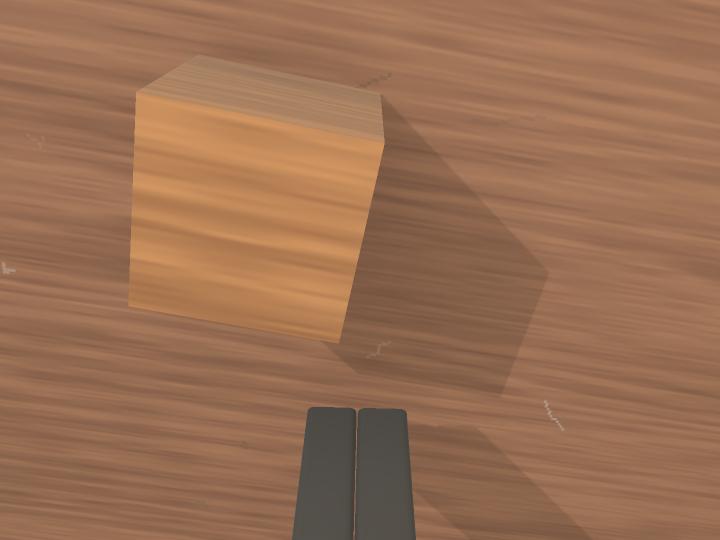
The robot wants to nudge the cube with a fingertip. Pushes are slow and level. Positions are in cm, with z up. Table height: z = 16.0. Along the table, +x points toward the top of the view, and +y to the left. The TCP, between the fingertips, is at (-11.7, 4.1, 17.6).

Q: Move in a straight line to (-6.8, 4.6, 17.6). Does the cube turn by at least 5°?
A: Yes
